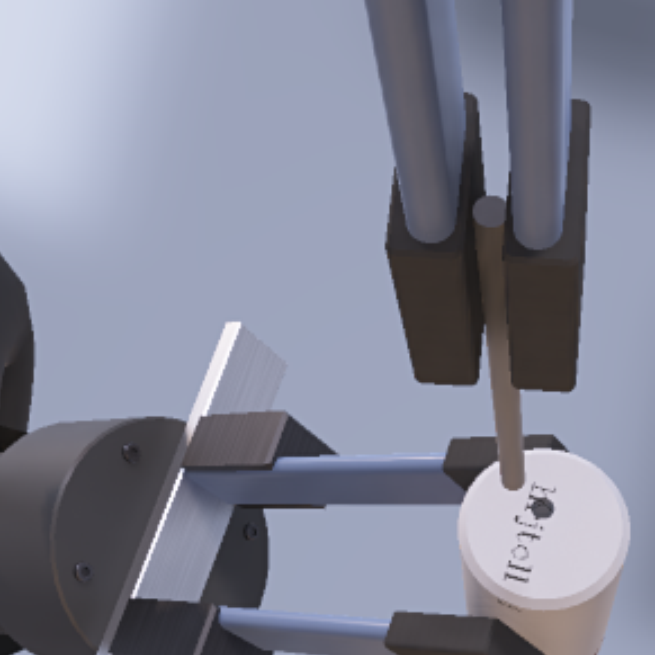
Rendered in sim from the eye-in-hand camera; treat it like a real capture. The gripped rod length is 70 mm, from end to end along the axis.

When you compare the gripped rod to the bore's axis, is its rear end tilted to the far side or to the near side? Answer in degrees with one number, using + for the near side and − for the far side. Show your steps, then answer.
If it were straight, the gripped rod would be seen about 25° from end-on
It's seen about 25° from end-on
Its rear end leans 25 - 25 = 0°
Final answer: 0
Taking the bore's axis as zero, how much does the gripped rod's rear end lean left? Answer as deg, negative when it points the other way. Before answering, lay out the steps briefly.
Tip at (513, 479)
50 mm back along its center line: (499, 313)
If it were straight, that would be at (514, 317)
The difference has a component of 15.1 px left
At about 7.63 px/mm, that's 15.1 / 7.63 = 2.0 mm
Its rear end leans asin(2.0 / 50) = 2° that way, so its tip points right
Final answer: 2
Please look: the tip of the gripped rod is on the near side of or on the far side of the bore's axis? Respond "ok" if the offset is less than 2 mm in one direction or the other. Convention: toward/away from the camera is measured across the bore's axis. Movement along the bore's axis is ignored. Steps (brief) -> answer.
Tip at (513, 479), bore at (542, 508)
Gap along the axis ≈ 24.4 mm
Pushed straight in, it lands at (512, 533)
Its miss has a component of 26.5 px to the near side
Scale that way ≈ 4.8 px/mm
Offset = 26.5 / 4.8 = 5.5 mm
Final answer: near side
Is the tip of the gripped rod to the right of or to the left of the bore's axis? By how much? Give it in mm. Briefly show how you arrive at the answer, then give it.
Tip at (513, 479), bore at (542, 508)
Gap along the axis ≈ 24.4 mm
Pushed straight in, it lands at (512, 533)
Its miss has a component of 29.0 px left
Scale that way ≈ 5.14 px/mm
Offset = 29.0 / 5.14 = 5.6 mm
Final answer: left, 5.6 mm
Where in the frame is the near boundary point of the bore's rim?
(542, 519)
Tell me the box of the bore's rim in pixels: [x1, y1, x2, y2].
[530, 497, 554, 519]
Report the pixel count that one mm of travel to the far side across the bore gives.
4.8
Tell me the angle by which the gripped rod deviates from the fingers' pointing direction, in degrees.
0 degrees
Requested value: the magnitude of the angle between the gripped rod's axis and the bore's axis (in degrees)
2 degrees
